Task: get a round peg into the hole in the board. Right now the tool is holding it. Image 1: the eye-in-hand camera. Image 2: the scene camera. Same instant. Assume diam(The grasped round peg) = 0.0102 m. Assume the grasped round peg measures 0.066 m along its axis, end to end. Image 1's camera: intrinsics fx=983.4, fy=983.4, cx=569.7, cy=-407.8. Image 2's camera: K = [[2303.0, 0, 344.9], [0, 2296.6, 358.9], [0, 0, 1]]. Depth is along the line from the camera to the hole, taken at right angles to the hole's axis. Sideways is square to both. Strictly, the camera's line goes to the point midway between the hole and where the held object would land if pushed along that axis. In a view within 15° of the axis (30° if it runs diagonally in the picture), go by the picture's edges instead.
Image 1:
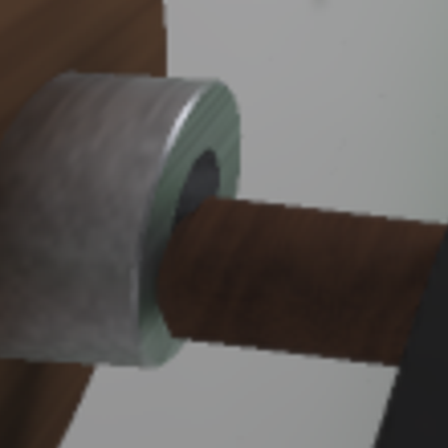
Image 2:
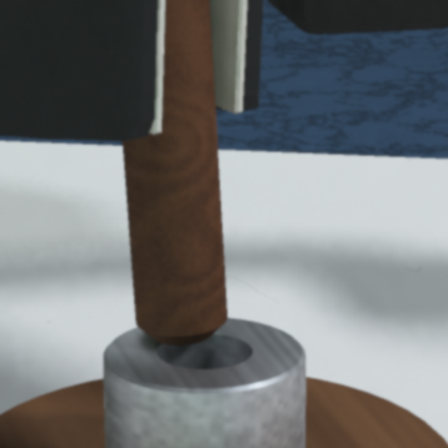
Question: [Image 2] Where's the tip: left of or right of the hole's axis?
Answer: left
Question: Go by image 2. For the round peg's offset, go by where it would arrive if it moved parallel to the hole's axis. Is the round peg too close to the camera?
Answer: No.
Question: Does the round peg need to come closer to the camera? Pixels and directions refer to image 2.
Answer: Yes.
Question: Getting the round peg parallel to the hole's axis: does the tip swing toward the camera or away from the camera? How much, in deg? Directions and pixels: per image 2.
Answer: 1° toward
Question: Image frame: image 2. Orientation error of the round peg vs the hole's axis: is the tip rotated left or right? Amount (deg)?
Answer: 3° right
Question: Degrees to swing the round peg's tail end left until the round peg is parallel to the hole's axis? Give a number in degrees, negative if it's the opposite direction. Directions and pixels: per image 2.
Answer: -3
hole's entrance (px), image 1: (195, 215)
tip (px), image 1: (174, 262)
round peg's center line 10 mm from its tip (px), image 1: (288, 276)
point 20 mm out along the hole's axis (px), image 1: (413, 228)
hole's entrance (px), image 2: (204, 351)
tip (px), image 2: (182, 334)
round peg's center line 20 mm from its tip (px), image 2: (171, 161)
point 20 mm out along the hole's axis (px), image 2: (203, 175)
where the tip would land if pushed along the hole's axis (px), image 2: (182, 337)
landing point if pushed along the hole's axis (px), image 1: (170, 262)
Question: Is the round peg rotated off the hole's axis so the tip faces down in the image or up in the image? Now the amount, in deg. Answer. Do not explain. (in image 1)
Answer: 3° up
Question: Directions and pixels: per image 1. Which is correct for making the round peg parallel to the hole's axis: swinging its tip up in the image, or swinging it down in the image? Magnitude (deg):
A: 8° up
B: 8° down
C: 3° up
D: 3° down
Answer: D
